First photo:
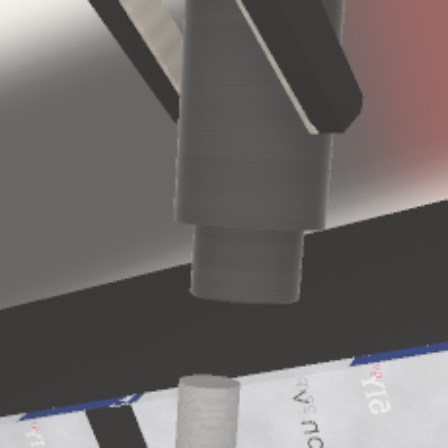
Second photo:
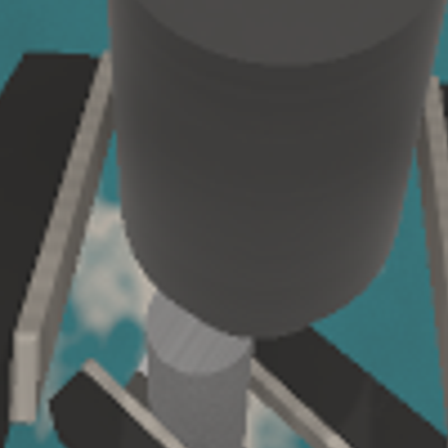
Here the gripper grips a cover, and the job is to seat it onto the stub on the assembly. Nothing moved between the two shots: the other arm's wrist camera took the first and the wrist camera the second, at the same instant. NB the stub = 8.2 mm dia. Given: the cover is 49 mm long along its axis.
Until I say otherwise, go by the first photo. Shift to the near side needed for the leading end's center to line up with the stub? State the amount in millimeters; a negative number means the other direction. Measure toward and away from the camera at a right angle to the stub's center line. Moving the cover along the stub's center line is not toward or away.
-1.8
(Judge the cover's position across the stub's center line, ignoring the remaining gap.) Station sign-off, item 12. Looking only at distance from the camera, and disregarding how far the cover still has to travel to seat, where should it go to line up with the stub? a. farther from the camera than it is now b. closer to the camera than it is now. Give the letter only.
a
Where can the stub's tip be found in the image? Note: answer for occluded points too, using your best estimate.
(209, 381)
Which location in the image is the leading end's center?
(244, 296)
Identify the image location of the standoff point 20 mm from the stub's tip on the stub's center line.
(218, 229)
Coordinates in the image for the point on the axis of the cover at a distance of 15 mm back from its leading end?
(252, 176)
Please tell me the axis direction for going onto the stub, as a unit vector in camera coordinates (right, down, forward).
[-0.05, 0.97, 0.25]
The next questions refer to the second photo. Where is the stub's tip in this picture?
(199, 321)
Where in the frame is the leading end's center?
(256, 246)
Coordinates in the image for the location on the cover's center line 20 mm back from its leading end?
(265, 131)
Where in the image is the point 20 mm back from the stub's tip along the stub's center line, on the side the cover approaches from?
(201, 222)
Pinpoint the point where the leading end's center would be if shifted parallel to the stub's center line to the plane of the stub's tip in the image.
(252, 303)
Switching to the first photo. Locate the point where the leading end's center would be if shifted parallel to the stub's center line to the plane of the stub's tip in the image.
(238, 386)
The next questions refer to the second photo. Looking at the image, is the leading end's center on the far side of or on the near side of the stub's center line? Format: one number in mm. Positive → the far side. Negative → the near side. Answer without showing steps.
1.6
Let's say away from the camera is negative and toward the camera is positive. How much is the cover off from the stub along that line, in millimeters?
-1.6 mm
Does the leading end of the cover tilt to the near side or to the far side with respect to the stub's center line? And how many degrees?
0 degrees
